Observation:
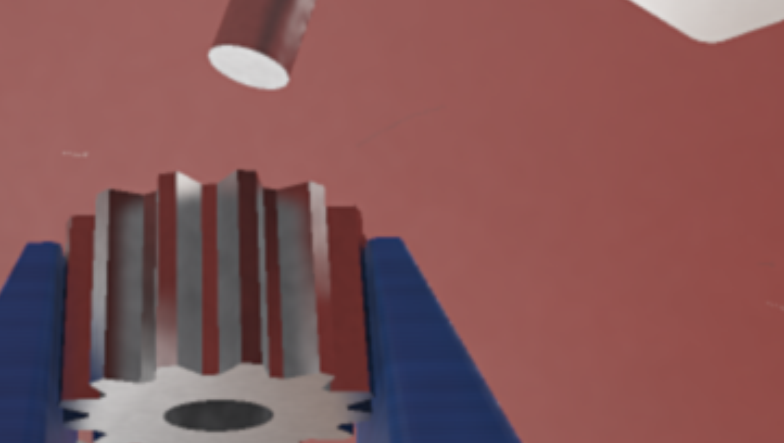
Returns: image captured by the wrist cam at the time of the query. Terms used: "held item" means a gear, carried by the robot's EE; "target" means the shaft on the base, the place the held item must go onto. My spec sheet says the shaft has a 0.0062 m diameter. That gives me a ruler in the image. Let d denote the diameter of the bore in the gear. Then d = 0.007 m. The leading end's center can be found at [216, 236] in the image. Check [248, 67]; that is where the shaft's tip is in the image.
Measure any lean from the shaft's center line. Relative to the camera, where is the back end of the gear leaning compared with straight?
Toward the camera
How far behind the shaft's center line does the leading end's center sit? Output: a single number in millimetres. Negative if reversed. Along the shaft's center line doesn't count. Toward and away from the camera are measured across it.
-3
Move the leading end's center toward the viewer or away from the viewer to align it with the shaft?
away
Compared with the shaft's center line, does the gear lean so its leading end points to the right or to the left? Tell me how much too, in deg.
19° left
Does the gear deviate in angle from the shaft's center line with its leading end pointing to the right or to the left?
left
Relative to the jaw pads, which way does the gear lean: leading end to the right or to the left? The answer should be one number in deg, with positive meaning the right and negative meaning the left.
0
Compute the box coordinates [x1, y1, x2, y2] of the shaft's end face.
[209, 46, 288, 88]
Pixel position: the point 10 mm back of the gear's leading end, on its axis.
[218, 380]
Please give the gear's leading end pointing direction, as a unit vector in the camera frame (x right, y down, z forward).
[-0.01, -0.86, 0.51]
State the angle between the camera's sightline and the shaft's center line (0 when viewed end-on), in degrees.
66
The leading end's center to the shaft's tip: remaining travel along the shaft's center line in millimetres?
14 mm
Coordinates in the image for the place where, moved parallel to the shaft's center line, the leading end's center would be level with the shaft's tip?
[278, 61]
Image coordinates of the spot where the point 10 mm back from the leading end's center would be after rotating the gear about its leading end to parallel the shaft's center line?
[166, 376]
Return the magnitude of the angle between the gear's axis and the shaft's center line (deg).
21
